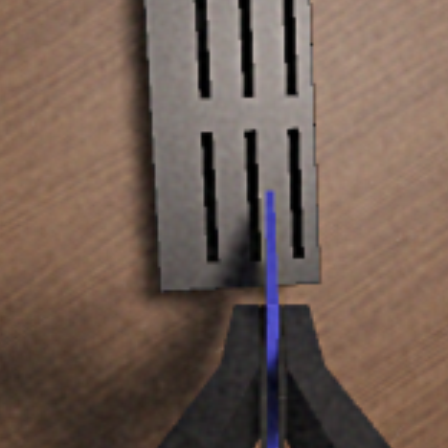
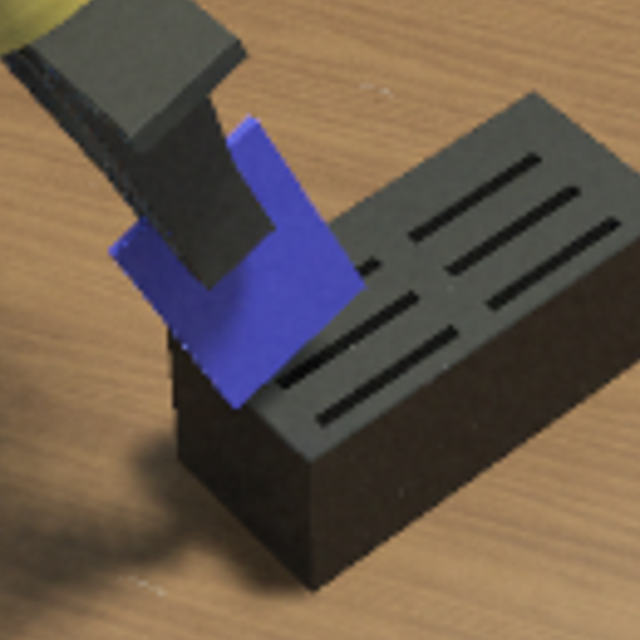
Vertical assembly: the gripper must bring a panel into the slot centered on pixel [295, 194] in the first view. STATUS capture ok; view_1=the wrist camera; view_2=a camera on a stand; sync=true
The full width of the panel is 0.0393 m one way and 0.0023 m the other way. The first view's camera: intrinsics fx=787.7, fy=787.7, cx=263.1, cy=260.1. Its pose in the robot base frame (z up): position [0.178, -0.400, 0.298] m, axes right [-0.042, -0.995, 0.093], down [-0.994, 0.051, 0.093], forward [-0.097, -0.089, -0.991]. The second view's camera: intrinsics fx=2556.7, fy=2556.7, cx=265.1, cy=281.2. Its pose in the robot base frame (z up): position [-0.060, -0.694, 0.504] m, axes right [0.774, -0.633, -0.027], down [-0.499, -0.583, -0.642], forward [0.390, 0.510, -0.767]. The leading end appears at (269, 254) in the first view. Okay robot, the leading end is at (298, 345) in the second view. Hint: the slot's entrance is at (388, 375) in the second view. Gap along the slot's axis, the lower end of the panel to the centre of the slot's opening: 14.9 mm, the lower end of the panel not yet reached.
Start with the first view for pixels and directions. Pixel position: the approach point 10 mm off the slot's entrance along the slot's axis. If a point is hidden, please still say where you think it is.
(300, 194)
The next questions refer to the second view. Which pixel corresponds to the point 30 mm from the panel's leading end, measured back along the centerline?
(249, 277)
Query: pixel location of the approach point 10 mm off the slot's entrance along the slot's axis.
(388, 347)
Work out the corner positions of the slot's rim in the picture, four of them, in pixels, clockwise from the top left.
(313, 417), (450, 324), (461, 334), (324, 428)
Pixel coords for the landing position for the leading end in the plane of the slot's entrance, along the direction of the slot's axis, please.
(299, 386)
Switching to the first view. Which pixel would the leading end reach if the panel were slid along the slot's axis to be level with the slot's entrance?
(265, 250)
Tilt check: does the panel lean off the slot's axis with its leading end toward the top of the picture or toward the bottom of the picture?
Up
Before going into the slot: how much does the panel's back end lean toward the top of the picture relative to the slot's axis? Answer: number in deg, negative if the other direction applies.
-20
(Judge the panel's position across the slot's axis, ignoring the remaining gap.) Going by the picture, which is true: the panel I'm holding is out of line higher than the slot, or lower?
lower
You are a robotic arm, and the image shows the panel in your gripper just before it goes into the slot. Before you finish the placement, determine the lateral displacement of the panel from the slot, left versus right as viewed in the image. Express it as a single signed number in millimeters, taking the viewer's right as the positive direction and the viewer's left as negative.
-9.7 mm
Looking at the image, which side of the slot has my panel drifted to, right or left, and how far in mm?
Left, 9.7 mm
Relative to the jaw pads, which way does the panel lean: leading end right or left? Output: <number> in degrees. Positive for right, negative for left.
0
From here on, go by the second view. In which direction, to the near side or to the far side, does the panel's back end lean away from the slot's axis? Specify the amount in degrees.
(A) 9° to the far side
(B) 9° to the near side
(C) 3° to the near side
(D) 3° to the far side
B
